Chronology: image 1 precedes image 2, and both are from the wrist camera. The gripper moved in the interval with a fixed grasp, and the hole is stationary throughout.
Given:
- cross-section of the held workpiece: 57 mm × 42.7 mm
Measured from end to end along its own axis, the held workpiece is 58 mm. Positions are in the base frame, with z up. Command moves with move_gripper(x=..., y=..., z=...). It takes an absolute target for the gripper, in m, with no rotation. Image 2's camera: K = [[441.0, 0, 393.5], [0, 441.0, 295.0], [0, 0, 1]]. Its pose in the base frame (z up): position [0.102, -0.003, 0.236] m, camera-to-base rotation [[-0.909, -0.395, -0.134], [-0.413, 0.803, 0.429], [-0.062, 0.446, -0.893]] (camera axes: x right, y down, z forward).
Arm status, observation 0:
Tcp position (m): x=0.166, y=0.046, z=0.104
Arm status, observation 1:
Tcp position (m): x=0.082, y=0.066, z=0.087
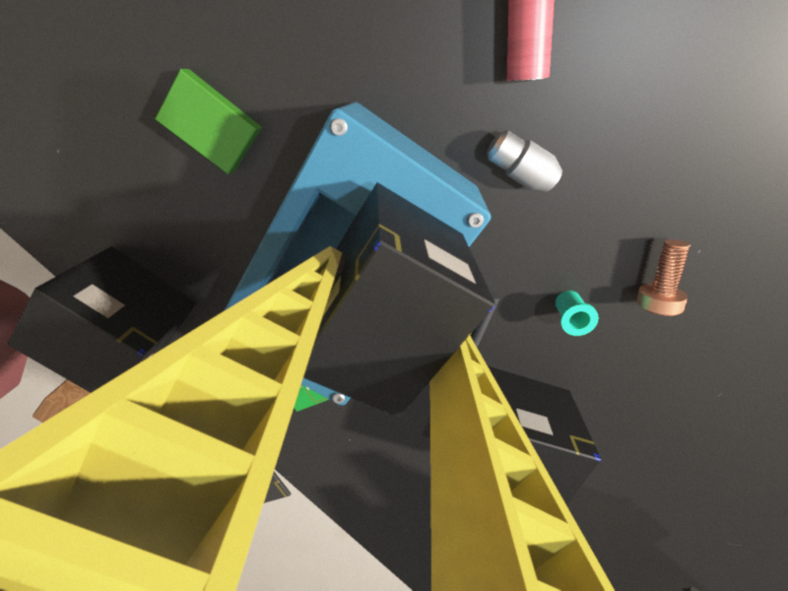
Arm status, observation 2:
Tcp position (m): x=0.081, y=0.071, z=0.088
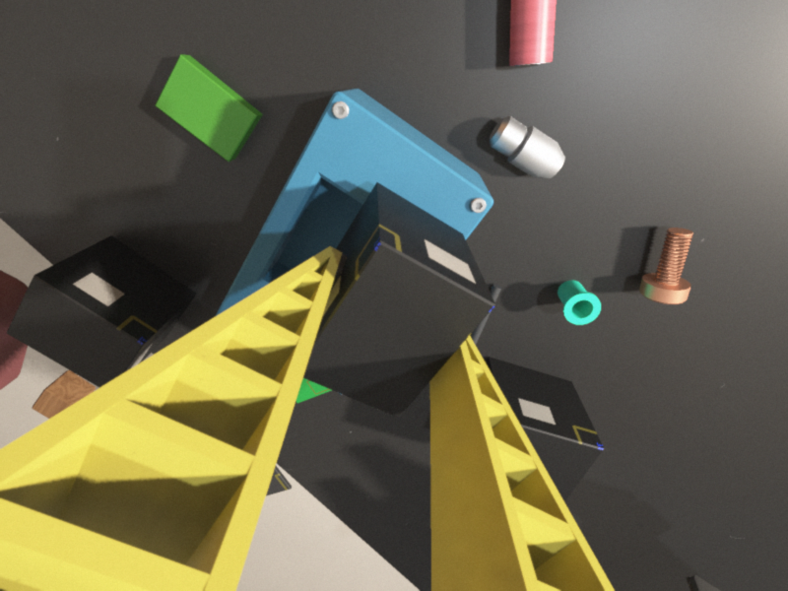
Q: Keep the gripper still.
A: move_gripper(x=0.081, y=0.071, z=0.088)
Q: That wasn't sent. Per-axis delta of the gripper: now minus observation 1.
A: x=-0.001, y=0.005, z=0.001
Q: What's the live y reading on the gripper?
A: 0.071
